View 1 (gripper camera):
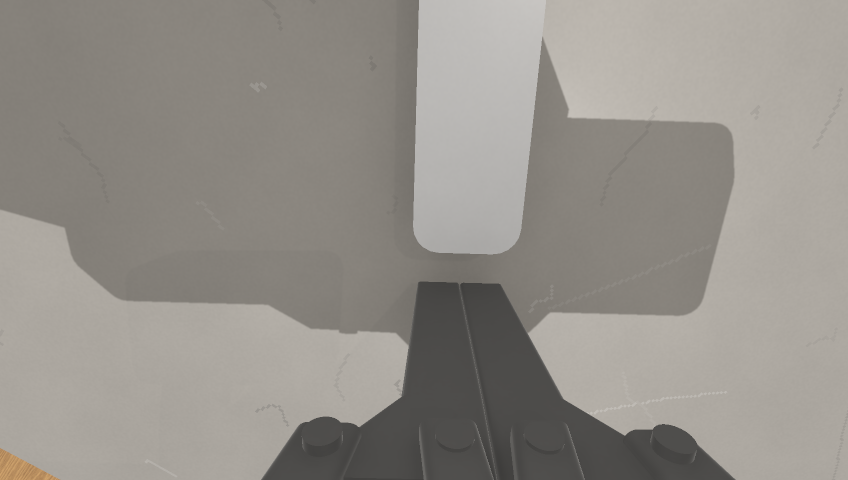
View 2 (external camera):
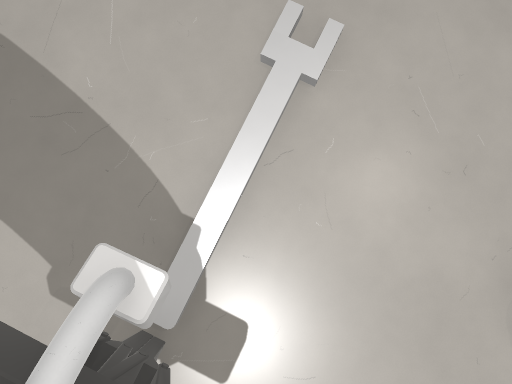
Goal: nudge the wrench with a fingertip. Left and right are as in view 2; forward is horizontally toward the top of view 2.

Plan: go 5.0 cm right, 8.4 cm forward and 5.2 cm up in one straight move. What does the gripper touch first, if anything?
The wrench
